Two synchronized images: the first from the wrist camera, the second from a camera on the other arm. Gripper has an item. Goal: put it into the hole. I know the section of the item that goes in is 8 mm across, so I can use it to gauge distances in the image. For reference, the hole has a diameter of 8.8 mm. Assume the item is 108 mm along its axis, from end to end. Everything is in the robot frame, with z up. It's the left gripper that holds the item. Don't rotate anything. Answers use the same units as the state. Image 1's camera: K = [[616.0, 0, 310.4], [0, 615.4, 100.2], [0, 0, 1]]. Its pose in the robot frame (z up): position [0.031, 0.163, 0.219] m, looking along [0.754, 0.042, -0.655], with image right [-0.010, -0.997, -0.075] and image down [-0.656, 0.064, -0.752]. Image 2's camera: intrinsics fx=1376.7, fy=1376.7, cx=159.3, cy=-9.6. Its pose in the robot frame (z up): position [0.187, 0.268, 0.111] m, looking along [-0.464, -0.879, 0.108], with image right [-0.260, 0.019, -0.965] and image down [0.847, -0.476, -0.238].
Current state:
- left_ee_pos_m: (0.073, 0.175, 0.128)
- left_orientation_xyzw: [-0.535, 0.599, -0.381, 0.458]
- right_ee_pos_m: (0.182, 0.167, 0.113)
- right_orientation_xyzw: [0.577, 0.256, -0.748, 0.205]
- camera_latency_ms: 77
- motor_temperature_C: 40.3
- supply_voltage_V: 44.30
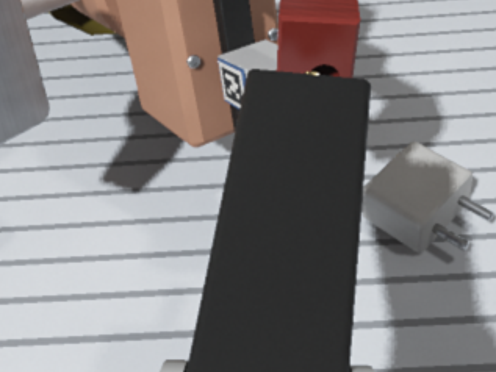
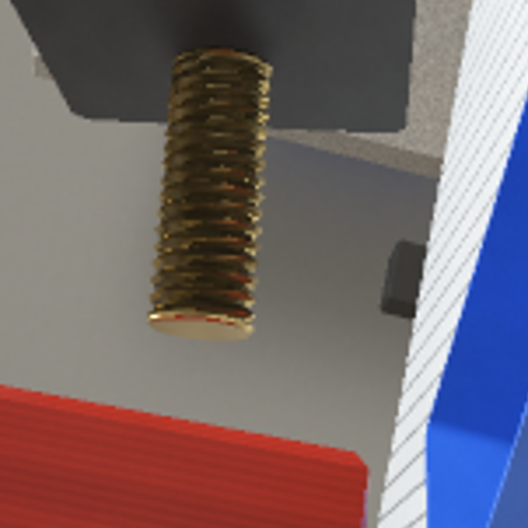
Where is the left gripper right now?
(0.073, 0.175, 0.128)

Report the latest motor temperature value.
40.3 C
